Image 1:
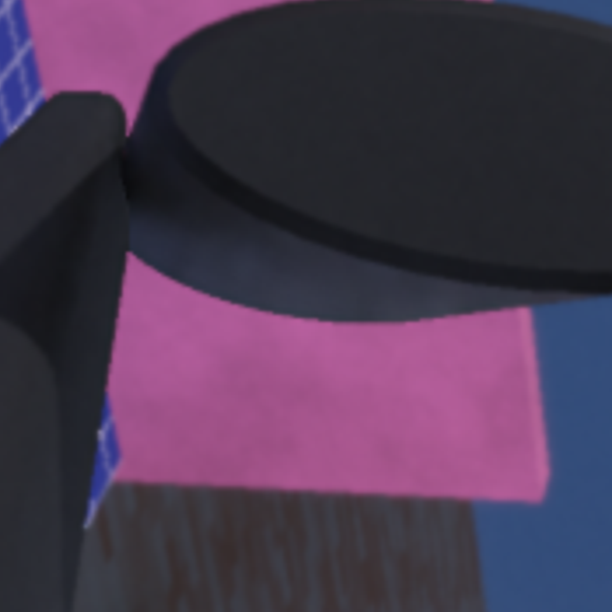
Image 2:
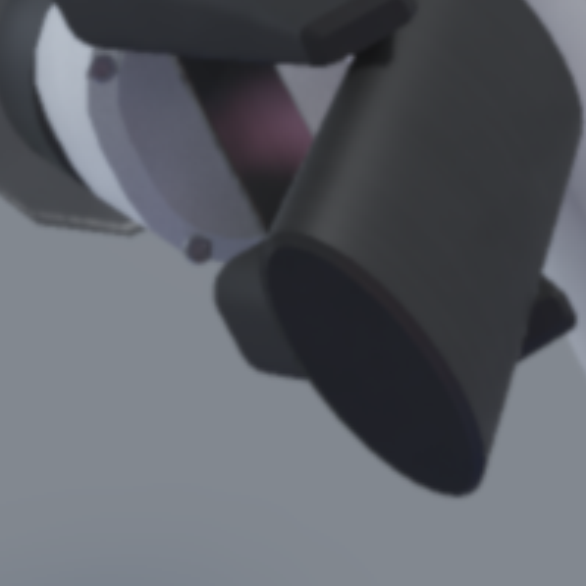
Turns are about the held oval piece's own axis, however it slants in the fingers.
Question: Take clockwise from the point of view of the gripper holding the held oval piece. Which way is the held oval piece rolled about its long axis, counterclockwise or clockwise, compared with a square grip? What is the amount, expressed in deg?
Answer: 7° clockwise

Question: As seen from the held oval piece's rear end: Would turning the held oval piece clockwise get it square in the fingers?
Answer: no
